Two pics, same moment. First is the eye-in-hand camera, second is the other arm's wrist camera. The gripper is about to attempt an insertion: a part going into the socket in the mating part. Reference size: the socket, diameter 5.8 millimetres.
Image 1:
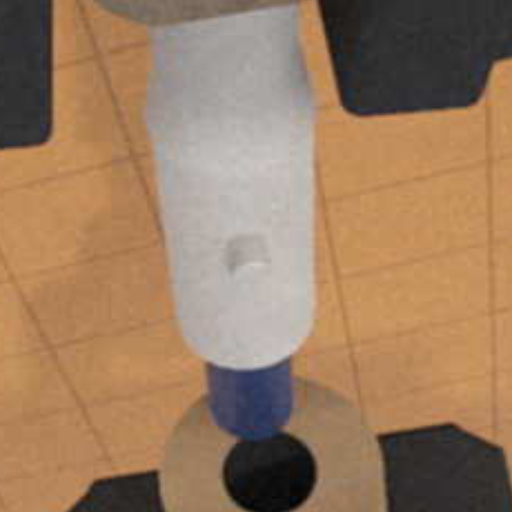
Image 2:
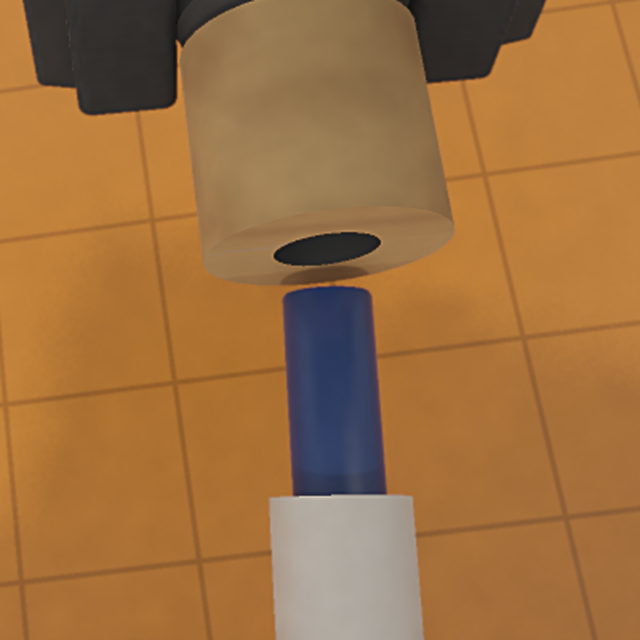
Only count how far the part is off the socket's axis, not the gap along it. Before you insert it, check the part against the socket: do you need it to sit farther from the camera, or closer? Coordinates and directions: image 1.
Closer
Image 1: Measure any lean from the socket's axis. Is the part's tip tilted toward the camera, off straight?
Yes.
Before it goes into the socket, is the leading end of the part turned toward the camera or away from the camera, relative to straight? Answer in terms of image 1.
toward
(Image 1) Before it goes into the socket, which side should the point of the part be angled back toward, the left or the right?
It should be angled back toward the right.
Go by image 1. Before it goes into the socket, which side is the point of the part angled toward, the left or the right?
It's angled toward the left.
